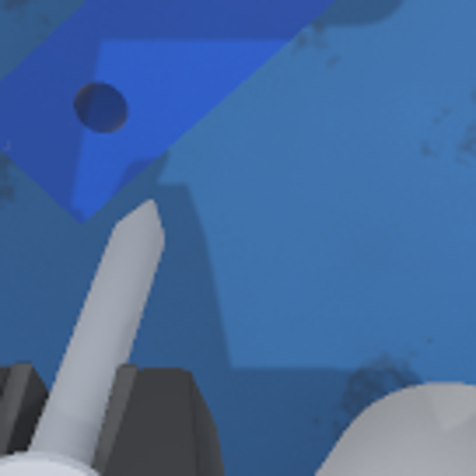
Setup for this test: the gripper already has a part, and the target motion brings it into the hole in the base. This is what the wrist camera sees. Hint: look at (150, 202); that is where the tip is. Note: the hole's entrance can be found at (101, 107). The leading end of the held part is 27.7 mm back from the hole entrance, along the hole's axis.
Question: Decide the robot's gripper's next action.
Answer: Swing the part's tail end 8 degrees to the left and 7 degrees toward the top of the picture, pivoting on its tip. Shift the part 15.0 mm to the left and 2.5 mm toward the top of the picture. Then slide it straight in.
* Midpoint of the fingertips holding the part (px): (93, 391)
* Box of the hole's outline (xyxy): [74, 82, 128, 133]
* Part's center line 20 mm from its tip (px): (118, 294)
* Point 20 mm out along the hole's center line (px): (42, 159)
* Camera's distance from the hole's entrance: 20.2 cm
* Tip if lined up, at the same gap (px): (16, 182)
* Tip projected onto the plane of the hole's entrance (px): (217, 125)
